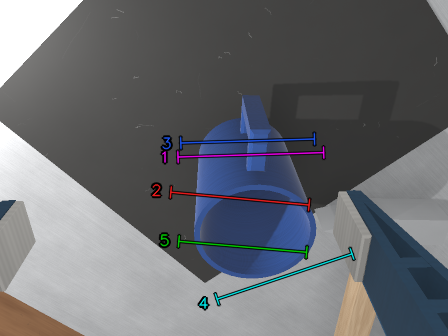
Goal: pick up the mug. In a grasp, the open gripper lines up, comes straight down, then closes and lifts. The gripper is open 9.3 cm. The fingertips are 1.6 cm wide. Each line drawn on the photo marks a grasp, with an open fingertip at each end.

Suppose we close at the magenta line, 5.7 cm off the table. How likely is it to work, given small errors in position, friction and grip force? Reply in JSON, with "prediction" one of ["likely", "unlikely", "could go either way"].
{"prediction": "likely"}
